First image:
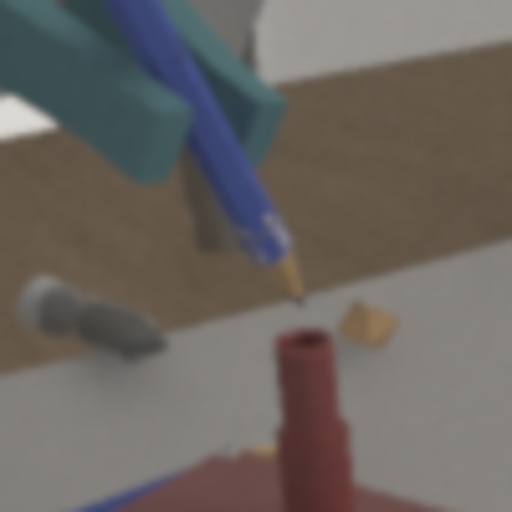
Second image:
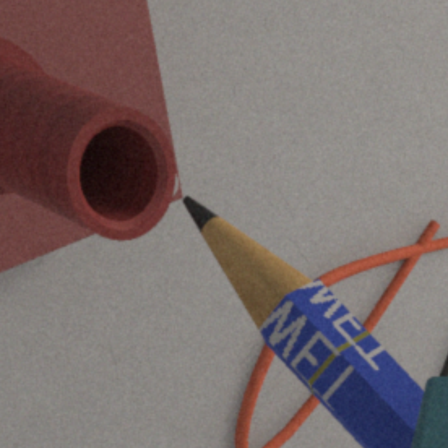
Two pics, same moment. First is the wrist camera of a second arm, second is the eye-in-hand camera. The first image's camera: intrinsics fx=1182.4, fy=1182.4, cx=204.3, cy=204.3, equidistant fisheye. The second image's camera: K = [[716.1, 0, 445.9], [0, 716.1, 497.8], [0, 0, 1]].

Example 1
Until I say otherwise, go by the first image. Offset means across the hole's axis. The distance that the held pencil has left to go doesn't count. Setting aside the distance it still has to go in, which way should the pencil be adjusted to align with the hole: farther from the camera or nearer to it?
Farther
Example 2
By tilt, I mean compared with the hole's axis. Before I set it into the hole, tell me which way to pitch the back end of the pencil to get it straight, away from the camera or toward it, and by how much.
Away from the camera by 17°
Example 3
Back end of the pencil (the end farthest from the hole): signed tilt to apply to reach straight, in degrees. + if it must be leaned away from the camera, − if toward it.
17°
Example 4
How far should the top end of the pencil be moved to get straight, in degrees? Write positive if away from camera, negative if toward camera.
+17°
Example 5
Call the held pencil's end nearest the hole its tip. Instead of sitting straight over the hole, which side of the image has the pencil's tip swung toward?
Right
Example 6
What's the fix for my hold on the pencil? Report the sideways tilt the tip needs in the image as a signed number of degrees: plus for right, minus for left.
-19°
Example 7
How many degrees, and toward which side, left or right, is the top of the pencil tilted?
19 degrees, left
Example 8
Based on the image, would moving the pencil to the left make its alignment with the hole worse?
No
